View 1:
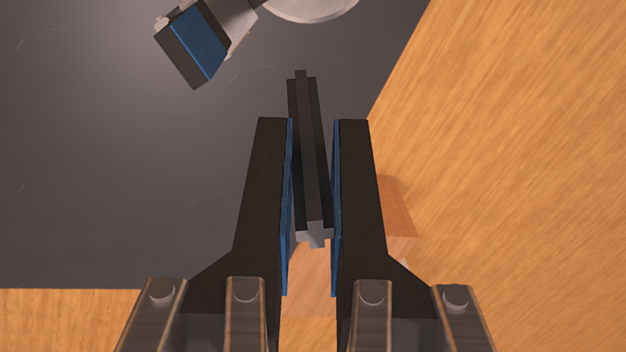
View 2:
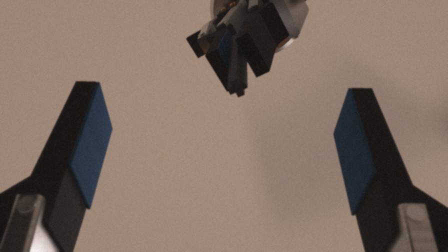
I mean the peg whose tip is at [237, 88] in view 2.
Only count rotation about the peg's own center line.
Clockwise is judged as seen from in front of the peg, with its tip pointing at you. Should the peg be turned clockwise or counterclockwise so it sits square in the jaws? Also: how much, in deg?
counterclockwise, 5 degrees
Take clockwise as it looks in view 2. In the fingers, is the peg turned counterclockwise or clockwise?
clockwise
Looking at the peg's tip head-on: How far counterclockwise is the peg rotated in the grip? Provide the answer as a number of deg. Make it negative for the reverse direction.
-5
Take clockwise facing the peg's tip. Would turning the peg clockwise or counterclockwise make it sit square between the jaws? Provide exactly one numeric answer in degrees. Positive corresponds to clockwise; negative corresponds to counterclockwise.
-5
